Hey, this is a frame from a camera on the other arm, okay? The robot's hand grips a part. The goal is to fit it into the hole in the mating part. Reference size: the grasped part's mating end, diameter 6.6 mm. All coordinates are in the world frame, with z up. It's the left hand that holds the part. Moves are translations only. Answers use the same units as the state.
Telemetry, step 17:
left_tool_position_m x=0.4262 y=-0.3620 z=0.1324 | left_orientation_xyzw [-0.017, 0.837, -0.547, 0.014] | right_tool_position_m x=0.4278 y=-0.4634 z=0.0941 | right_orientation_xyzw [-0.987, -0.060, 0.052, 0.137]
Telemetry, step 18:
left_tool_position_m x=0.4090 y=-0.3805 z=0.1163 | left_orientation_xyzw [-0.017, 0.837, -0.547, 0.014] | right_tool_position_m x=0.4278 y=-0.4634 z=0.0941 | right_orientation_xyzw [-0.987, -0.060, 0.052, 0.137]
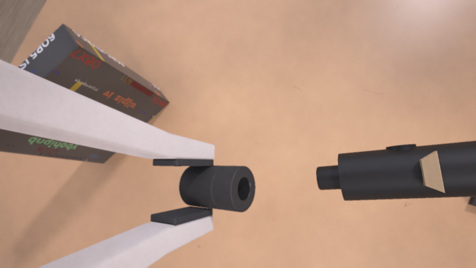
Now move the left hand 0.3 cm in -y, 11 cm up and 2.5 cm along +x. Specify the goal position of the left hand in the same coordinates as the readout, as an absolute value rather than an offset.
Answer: x=0.4340 y=-0.3835 z=0.2263
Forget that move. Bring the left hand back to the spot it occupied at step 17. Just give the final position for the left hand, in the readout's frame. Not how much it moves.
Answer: x=0.4262 y=-0.3620 z=0.1324
